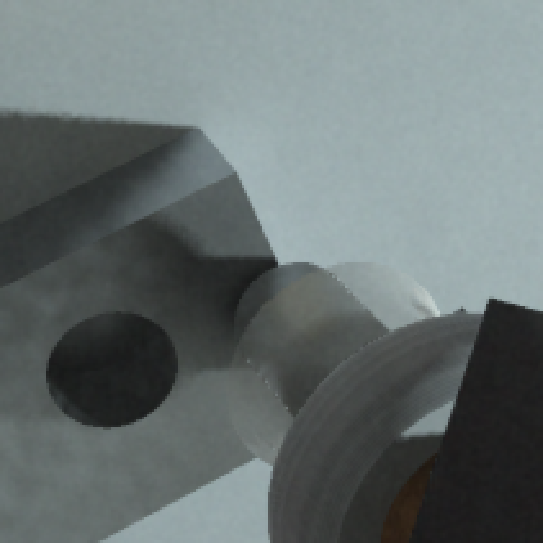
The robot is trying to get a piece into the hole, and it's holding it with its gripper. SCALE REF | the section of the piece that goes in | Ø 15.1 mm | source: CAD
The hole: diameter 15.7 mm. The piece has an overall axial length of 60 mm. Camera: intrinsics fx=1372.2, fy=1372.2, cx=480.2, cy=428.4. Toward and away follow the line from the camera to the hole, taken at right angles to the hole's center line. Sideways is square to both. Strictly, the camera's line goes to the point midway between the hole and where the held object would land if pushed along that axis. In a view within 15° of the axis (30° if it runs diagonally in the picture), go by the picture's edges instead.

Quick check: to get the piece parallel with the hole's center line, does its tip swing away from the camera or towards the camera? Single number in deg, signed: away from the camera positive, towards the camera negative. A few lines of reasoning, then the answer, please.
Tip at (288, 315)
30 mm back along its center line: (395, 432)
If it were straight, that would be at (375, 431)
The difference has a component of 11.2 px away from the camera
At about 7.38 px/mm, that's 11.2 / 7.38 = 1.5 mm
Its back end leans asin(1.5 / 30) = 3° that way, so its tip points towards the camera
Answer: 3
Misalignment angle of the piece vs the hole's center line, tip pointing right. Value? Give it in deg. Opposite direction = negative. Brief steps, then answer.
Tip at (288, 315)
30 mm back along its center line: (395, 432)
If it were straight, that would be at (375, 431)
The difference has a component of 17.2 px right
At about 9.2 px/mm, that's 17.2 / 9.2 = 1.9 mm
Its back end leans asin(1.9 / 30) = 4° that way, so its tip points left
Answer: -4
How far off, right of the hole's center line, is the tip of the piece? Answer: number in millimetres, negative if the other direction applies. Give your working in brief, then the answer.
Tip at (288, 315), hole at (113, 371)
Gap along the axis ≈ 0.7 mm
Pushed straight in, it lands at (286, 313)
Its miss has a component of 178.1 px right
Scale that way ≈ 8.21 px/mm
Offset = 178.1 / 8.21 = 21.7 mm
Answer: 21.7
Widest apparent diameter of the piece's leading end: 114 px
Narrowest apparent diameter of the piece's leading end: 95 px
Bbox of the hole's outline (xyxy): [46, 312, 177, 427]
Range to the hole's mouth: 17.2 cm
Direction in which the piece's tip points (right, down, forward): [-0.49, -0.48, 0.73]
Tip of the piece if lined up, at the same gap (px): (114, 373)
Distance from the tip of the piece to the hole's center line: 22.3 mm
